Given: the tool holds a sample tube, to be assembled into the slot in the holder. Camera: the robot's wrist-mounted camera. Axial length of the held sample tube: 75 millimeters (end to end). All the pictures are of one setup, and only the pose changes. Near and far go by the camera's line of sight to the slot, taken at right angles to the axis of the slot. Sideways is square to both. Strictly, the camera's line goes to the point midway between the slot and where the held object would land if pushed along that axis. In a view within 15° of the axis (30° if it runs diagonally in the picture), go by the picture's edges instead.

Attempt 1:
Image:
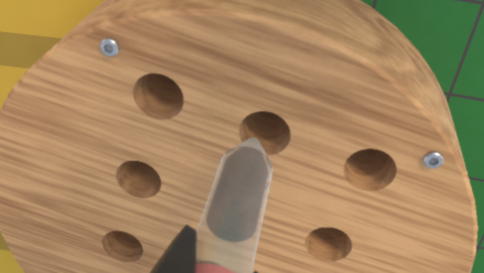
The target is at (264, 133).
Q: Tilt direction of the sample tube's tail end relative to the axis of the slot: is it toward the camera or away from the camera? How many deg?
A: 0°

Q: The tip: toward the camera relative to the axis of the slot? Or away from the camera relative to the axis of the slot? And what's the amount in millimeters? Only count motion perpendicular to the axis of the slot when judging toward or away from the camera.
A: Toward, 0.7 mm
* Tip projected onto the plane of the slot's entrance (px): (256, 130)
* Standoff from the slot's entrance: 8.0 mm

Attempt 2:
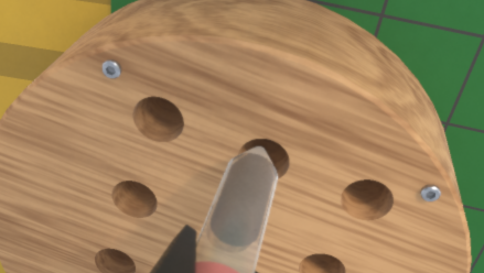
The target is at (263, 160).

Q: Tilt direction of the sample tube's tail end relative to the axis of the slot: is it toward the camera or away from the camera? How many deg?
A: Toward, 2°

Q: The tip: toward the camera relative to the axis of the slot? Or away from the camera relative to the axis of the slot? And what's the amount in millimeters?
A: Toward, 5.2 mm
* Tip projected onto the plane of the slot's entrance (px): (260, 147)
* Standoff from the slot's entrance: 2.8 mm

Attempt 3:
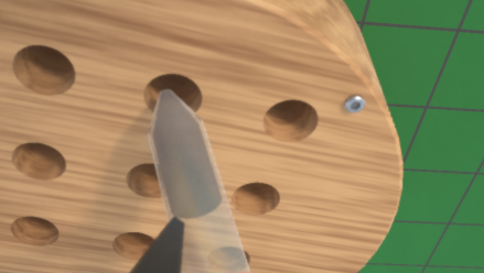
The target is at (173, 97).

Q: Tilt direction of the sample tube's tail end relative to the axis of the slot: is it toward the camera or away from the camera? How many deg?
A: Away, 9°

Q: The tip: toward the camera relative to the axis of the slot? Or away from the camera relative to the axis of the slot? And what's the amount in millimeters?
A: Toward, 1.8 mm
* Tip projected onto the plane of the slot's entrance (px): (165, 92)
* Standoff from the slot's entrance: 0.8 mm

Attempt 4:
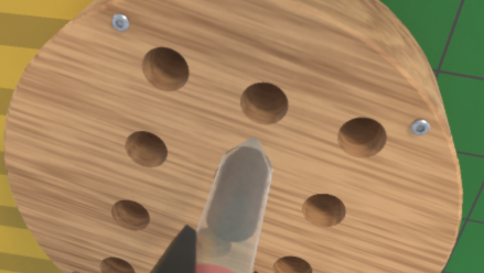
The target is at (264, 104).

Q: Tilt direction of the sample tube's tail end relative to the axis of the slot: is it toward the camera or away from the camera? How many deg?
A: 0°

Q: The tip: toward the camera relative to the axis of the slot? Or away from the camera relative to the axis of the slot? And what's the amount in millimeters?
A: 0.0 mm
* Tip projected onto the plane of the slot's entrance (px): (264, 104)
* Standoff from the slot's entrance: 26.9 mm

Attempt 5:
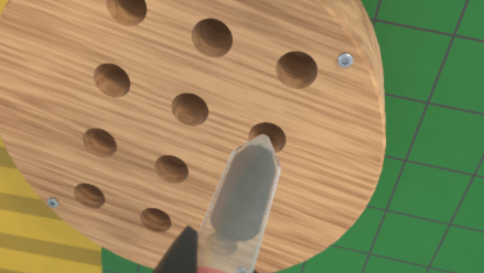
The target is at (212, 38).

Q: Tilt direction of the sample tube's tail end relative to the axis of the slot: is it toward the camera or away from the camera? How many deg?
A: Away, 2°
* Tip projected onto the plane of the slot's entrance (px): (286, 55)
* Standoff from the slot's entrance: 65.9 mm

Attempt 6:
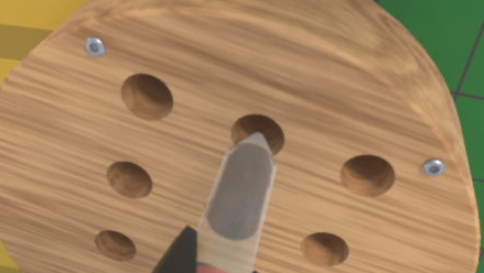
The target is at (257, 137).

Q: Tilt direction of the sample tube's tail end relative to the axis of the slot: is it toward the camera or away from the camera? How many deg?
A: 0°
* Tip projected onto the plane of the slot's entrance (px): (258, 137)
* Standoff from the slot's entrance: 0.2 mm

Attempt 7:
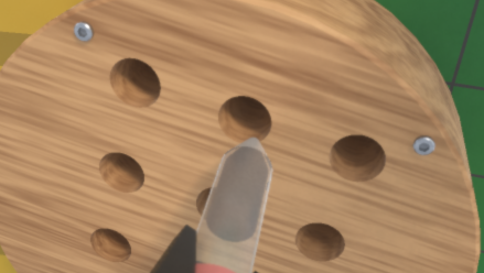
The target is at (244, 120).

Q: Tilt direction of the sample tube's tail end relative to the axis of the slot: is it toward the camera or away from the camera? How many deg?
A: Away, 1°

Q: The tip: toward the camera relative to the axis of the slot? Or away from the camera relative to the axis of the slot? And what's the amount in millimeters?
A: Away, 5.8 mm
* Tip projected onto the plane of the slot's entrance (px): (254, 140)
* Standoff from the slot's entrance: 1.1 mm

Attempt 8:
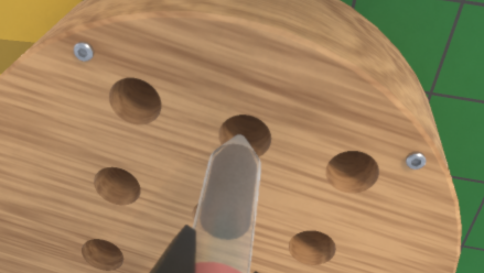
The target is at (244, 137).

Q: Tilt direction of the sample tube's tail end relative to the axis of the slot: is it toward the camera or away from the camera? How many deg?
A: 0°

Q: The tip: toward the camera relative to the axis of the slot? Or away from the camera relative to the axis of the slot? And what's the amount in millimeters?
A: Toward, 0.6 mm
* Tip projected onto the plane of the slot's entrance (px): (240, 135)
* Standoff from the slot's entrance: 3.0 mm
